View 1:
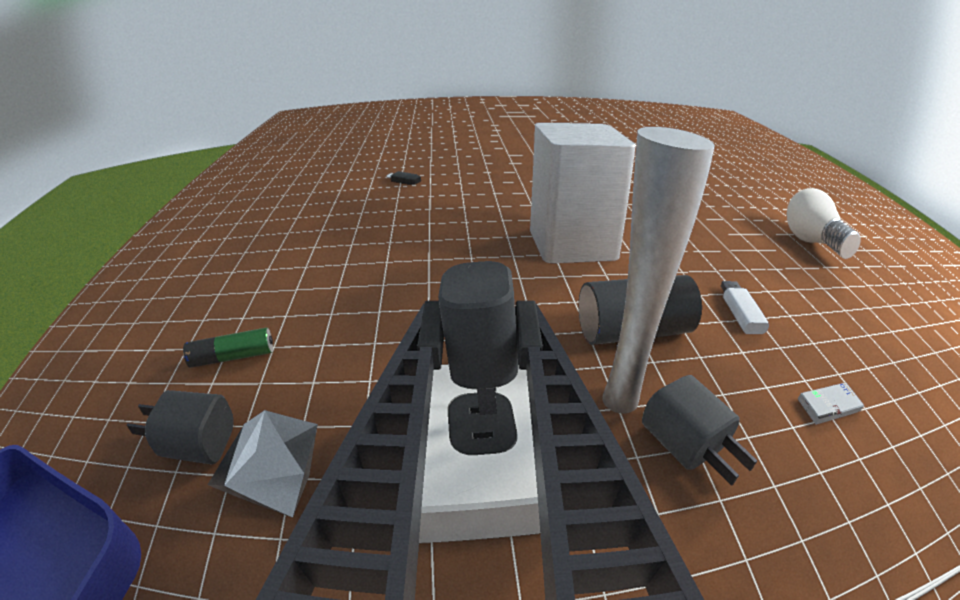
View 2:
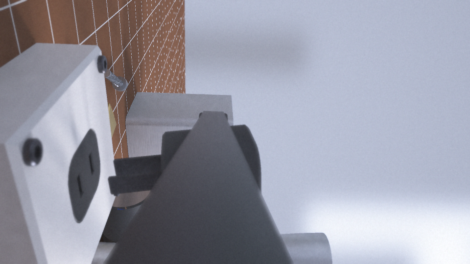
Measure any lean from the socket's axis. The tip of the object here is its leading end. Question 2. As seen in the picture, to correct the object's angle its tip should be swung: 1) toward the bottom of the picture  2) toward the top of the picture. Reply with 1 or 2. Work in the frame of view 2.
2
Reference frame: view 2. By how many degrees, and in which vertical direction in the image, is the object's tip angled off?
7° down
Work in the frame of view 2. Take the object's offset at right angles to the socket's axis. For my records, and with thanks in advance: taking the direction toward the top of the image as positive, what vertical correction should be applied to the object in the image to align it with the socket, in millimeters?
+1 mm
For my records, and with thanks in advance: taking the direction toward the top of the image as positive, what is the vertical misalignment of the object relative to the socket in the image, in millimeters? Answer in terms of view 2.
-1 mm
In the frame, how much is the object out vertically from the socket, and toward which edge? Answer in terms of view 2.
1 mm, toward the bottom edge
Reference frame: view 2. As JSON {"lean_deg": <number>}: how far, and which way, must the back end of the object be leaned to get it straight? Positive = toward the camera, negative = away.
{"lean_deg": 2}
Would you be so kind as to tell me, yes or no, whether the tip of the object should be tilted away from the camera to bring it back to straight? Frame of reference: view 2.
Yes
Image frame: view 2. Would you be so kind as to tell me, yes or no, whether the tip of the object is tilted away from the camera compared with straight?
No
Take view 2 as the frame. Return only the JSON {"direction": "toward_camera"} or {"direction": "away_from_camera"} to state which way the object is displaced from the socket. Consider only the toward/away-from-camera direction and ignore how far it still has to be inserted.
{"direction": "away_from_camera"}
